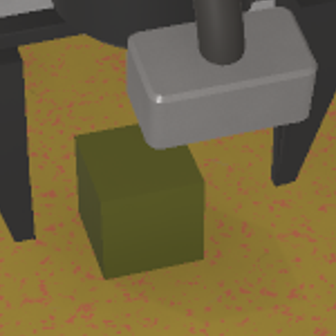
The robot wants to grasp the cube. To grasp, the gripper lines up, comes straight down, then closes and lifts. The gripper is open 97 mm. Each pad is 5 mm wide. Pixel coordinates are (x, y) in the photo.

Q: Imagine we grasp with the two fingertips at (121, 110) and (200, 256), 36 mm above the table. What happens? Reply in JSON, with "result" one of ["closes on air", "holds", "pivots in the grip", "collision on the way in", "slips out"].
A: {"result": "holds"}
